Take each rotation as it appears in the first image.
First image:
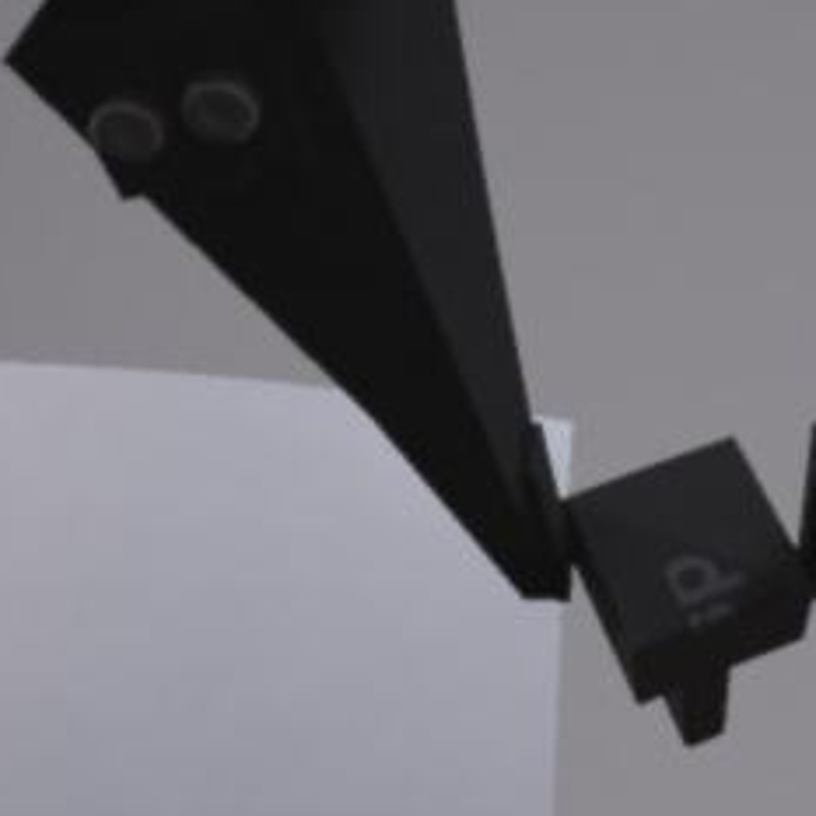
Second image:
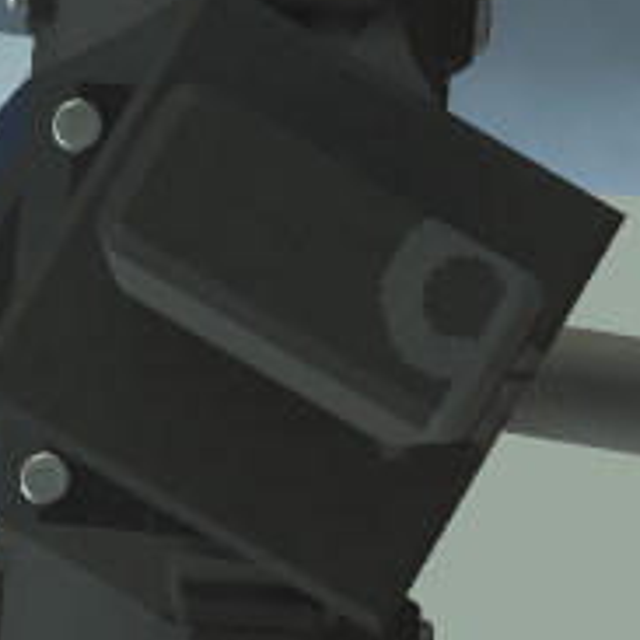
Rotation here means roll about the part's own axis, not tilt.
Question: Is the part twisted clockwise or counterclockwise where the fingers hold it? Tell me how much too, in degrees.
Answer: Counterclockwise, 25°

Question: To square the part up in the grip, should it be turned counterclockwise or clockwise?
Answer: Clockwise
